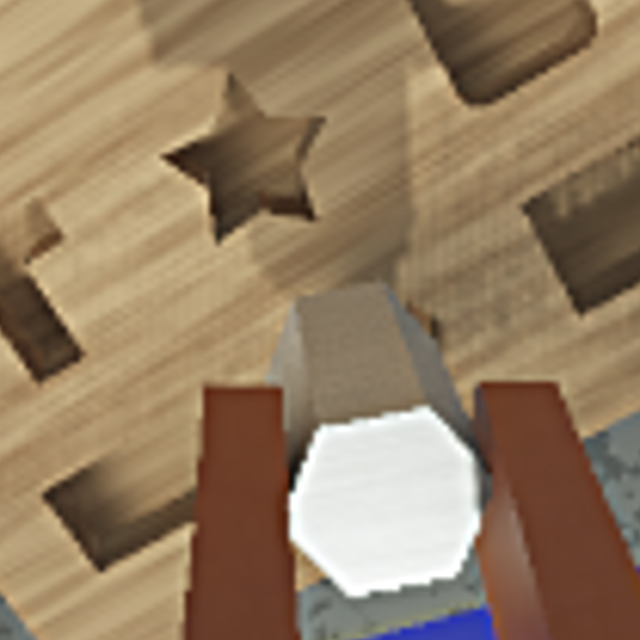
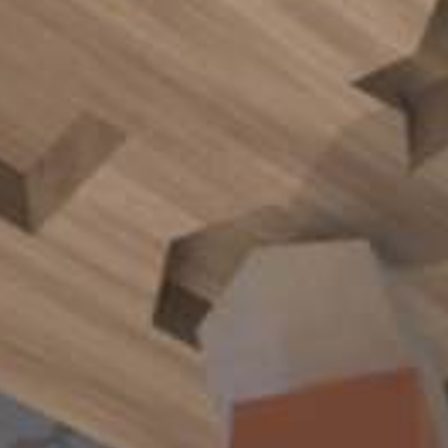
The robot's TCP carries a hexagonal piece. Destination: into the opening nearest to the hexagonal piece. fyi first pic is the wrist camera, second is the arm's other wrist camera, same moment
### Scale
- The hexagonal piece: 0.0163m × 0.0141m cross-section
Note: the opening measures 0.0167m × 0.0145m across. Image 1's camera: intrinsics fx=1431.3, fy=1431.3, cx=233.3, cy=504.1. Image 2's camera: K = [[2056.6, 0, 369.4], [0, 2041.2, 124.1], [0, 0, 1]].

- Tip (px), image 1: (350, 359)
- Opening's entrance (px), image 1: (370, 363)
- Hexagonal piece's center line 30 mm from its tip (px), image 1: (386, 497)
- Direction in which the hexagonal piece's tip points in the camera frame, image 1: [-0.02, -0.44, 0.90]
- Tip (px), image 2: (307, 319)
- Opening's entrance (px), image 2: (251, 288)
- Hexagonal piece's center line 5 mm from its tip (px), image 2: (319, 363)
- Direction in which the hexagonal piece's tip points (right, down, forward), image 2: [-0.21, -0.56, 0.80]
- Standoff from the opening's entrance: 9.0 mm
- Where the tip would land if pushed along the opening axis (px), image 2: (286, 245)
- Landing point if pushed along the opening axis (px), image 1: (342, 328)
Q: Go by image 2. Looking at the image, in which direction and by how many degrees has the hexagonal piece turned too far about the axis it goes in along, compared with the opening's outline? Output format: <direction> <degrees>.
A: clockwise 19
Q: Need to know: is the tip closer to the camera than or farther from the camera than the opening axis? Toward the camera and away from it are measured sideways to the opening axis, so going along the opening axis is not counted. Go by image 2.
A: Closer
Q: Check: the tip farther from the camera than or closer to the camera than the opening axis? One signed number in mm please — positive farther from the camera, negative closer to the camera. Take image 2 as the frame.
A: -3.2
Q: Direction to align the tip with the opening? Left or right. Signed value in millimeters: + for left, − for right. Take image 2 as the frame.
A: +3.5
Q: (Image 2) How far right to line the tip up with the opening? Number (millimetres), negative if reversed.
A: -3.5
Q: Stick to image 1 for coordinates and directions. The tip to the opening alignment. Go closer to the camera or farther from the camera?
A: Farther
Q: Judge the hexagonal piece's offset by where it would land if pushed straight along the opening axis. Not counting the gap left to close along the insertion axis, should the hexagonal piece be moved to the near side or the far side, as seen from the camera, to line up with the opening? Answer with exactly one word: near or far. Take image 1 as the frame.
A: far
